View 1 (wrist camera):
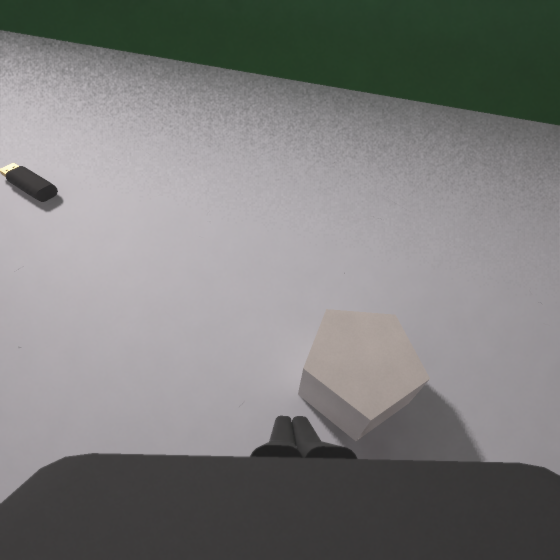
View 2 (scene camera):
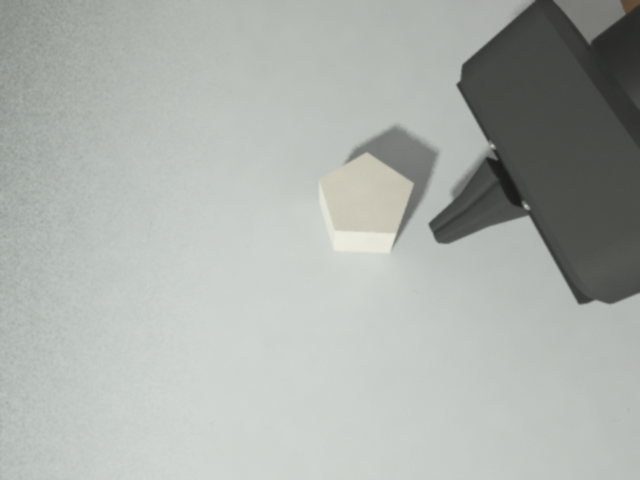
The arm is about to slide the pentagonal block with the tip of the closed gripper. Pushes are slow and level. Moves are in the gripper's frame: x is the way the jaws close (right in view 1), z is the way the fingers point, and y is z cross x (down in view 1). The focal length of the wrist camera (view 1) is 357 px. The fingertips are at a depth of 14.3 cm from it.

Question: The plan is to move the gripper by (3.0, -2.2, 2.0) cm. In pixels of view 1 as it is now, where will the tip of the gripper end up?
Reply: (356, 366)

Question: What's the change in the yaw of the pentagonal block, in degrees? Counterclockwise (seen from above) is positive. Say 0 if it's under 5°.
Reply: 0

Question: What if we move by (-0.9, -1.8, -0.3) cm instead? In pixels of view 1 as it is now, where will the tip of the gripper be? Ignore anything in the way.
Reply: (269, 390)

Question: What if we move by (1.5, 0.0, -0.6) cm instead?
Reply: (331, 439)

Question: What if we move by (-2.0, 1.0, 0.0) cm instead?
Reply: (240, 455)
